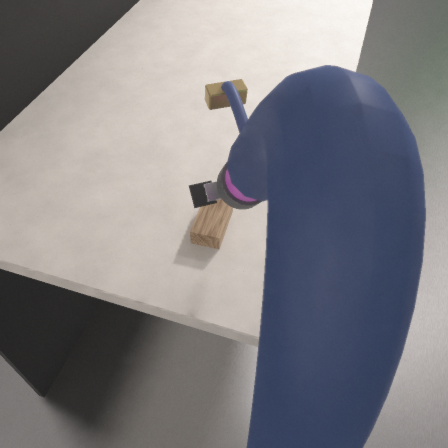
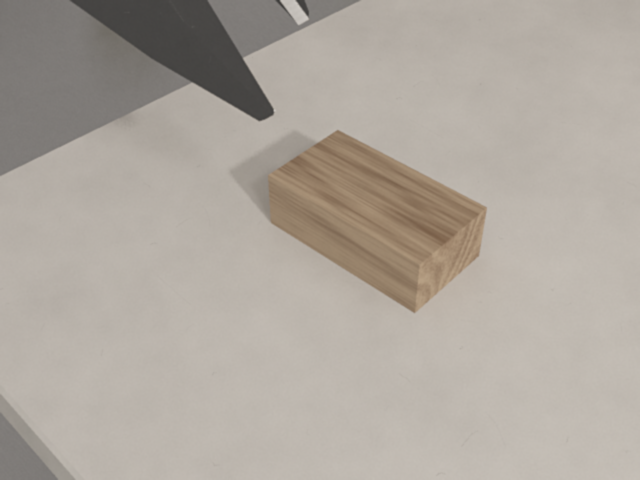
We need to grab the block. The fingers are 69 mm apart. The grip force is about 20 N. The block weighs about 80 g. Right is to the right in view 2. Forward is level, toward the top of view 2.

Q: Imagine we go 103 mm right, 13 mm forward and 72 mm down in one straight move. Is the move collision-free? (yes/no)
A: yes
